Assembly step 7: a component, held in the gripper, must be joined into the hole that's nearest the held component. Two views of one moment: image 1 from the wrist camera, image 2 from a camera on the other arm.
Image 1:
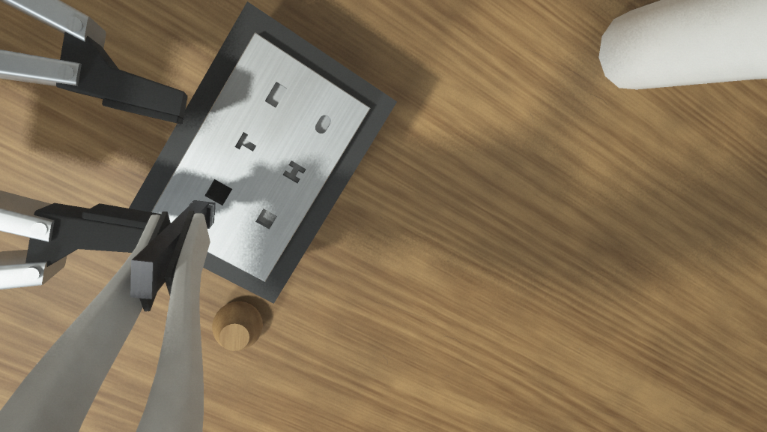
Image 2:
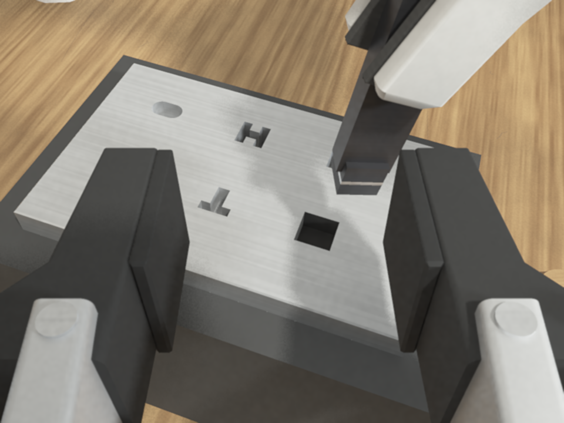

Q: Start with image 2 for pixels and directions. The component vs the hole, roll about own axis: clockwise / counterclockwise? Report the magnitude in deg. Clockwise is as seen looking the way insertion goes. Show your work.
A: Across its tip, its midline runs from [333, 178] to [371, 179]
Matched to the hole, that would run from [334, 172] to [371, 185]
So it's rolled about 24° counterclockwise
Answer: Counterclockwise, 24 degrees
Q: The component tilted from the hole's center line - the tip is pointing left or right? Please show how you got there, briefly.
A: Tip at [352, 179]
10 mm back along its center line: [367, 146]
If it were straight, that would be at [361, 144]
The difference has a component of 5.6 px right
At about 5.41 px/mm, that's 5.6 / 5.41 = 1.0 mm
Its rear end leans asin(1.0 / 10) = 6° that way, so its tip points left
Answer: Left
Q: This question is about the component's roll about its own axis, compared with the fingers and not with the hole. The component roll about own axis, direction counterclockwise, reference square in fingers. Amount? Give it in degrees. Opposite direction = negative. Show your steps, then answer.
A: Across its tip, its midline runs from [333, 178] to [371, 179]
Square in the fingers, that would run from [334, 181] to [370, 177]
So it's rolled about 9° clockwise
Answer: -9
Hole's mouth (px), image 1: [218, 192]
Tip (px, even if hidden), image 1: [204, 211]
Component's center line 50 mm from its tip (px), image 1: [163, 255]
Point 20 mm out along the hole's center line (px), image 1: [210, 199]
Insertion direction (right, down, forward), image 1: [-0.17, -0.19, 0.97]
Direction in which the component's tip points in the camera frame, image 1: [-0.11, -0.28, 0.96]
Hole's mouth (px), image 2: [317, 230]
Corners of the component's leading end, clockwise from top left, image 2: [331, 163], [368, 164], [375, 195], [336, 194]
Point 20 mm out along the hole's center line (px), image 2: [328, 174]
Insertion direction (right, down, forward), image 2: [-0.07, 0.60, 0.80]
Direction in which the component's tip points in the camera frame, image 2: [-0.16, 0.56, 0.81]
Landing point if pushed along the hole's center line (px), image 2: [338, 236]
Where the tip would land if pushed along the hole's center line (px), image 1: [213, 202]
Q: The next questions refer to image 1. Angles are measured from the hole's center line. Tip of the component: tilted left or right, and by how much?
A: Right by 4°
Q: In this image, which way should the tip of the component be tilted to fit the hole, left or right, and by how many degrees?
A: Left, 4 degrees
